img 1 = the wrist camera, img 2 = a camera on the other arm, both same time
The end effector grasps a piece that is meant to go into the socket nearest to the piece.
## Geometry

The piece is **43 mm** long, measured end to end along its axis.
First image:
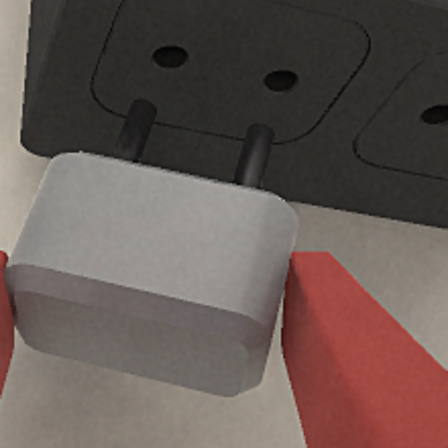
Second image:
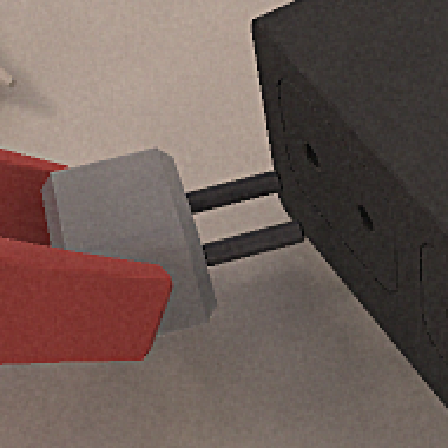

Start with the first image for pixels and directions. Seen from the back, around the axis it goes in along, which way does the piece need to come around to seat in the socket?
Clockwise
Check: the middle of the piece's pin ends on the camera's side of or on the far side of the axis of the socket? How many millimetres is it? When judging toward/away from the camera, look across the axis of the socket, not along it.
far side, 1.2 mm
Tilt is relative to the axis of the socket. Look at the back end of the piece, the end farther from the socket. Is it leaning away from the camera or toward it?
Toward it
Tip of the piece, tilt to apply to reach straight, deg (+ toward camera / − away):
6°
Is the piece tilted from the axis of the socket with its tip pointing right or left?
right
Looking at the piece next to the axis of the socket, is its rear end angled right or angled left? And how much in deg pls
left, 15°
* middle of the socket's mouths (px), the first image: [226, 71]
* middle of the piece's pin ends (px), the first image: [202, 118]
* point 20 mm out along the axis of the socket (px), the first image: [231, 173]
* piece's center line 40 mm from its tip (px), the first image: [135, 328]
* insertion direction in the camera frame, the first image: [0.00, -0.89, 0.46]
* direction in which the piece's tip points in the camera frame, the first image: [0.26, -0.82, 0.51]
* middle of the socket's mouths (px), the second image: [337, 187]
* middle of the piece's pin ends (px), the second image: [291, 204]
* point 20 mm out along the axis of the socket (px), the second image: [243, 233]
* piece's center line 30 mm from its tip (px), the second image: [131, 246]
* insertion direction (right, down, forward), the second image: [0.80, -0.45, 0.39]
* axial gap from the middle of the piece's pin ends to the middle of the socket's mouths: 8.3 mm
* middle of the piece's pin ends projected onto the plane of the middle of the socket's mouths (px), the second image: [329, 185]
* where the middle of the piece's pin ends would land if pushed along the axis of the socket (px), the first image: [201, 77]
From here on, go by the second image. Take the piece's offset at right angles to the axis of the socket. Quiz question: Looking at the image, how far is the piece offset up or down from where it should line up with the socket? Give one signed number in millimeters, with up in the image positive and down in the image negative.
+0.9 mm
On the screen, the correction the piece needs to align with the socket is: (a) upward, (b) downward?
(b) downward
